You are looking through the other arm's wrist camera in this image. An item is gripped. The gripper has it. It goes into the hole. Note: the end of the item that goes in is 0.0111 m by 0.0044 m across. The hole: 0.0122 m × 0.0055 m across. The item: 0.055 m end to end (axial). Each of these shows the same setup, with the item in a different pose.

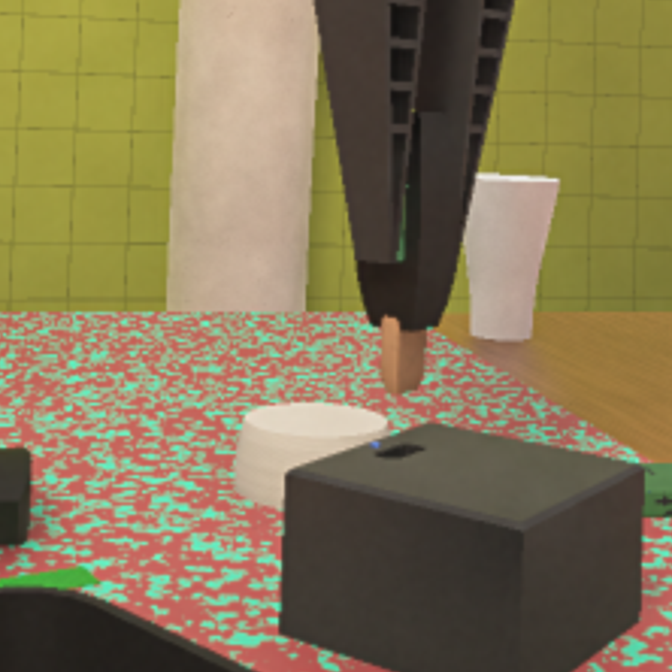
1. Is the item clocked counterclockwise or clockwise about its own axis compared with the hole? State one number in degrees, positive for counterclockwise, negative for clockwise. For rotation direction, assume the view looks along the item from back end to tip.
0
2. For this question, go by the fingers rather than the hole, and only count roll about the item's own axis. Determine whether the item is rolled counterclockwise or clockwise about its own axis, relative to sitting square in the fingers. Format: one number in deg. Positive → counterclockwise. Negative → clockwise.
0
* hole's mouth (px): (400, 451)
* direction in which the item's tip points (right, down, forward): [-0.04, 1.00, -0.04]

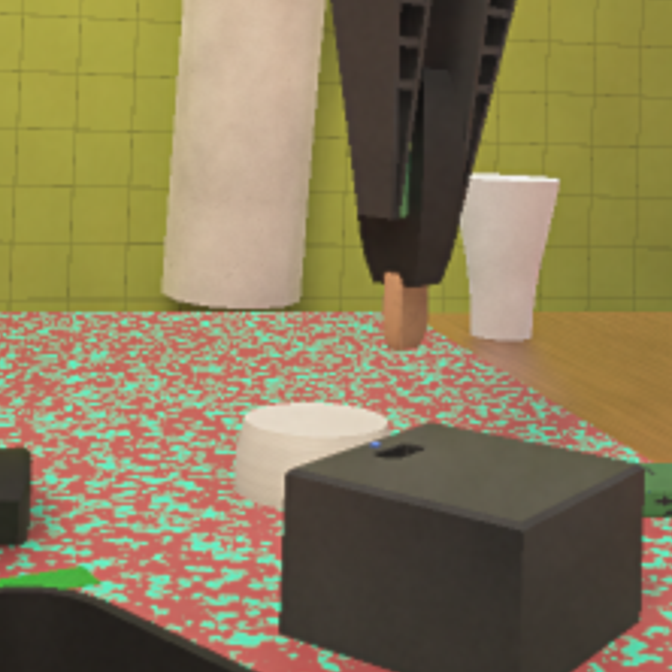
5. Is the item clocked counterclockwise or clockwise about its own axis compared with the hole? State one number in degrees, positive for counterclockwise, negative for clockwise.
0
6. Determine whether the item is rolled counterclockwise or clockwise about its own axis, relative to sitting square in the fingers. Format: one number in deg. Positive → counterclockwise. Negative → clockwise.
0
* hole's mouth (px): (400, 451)
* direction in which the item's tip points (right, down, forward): [-0.04, 1.00, -0.04]

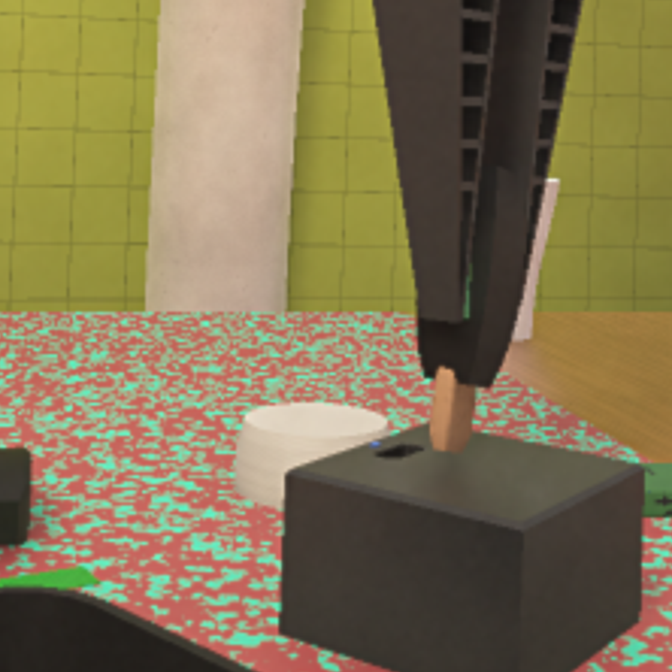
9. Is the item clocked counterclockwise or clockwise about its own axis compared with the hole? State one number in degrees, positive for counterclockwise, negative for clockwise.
3
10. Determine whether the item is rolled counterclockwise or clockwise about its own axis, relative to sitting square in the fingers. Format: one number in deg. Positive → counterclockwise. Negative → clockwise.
0
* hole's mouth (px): (400, 451)
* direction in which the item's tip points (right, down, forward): [-0.16, 0.96, -0.24]
